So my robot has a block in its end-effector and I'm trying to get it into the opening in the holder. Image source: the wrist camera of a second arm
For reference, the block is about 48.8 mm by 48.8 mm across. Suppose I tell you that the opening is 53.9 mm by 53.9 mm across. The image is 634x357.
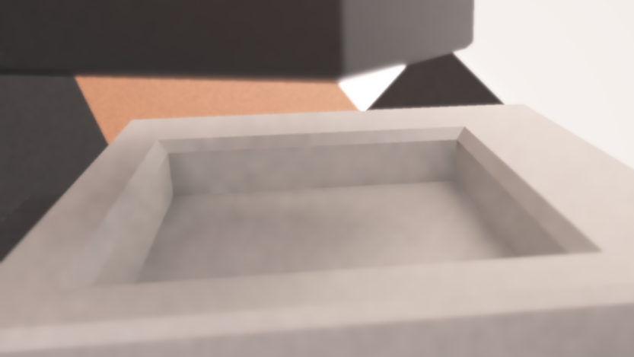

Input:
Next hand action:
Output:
Tilt the block's back end 4° nearer to the camera, pivoting on its leading end. Roll it 29° anticlockwise, as seen from its back end. Move the block 9.0 mm to the right. Then guide it straight in.
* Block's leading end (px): [254, 59]
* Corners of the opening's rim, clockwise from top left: [166, 142], [457, 129], [579, 245], [83, 279]
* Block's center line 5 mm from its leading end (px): [251, 21]
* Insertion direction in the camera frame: [0.01, 0.93, 0.36]
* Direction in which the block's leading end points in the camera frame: [0.02, 0.96, 0.29]
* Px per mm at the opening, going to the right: 6.8
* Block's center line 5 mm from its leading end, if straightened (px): [251, 21]
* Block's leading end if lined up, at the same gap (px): [320, 58]
